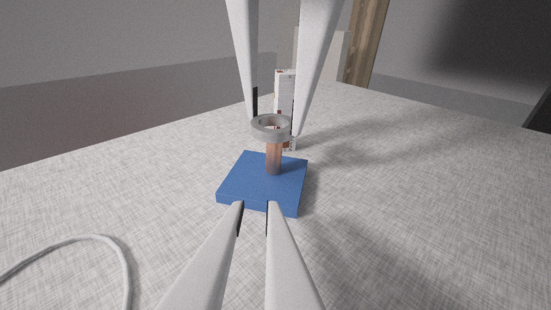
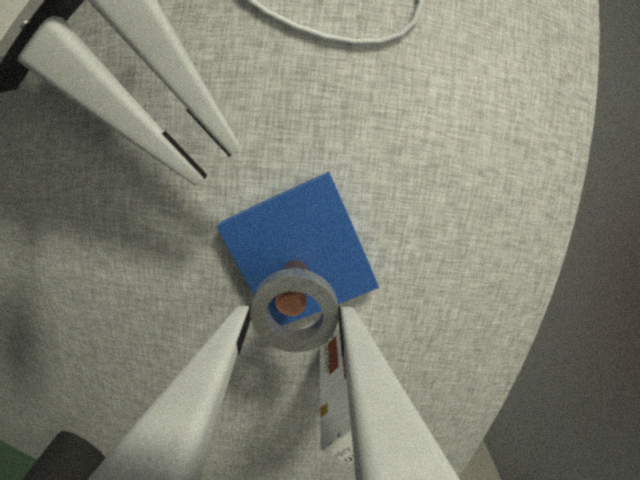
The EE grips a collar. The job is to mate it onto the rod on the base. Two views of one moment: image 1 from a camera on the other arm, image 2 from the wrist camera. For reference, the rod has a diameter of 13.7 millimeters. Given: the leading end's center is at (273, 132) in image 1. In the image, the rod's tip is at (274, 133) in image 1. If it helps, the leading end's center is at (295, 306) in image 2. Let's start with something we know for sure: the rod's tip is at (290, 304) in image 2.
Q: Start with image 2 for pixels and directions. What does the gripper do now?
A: It's lined up and straight, so slide it straight on.
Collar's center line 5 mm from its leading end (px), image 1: (273, 126)
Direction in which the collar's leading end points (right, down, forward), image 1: [-0.03, 0.84, 0.54]
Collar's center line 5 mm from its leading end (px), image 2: (294, 312)
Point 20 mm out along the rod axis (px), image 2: (286, 330)
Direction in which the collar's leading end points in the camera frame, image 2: [0.00, -0.32, 0.95]
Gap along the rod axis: 0.2 mm
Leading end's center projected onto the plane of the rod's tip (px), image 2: (295, 306)
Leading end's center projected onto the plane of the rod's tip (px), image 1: (273, 132)

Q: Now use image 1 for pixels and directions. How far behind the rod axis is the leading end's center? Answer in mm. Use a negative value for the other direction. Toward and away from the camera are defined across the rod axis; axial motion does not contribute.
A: 1.9

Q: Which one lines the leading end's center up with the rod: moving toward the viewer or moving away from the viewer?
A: Toward

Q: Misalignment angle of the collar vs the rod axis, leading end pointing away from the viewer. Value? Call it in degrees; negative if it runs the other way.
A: 0
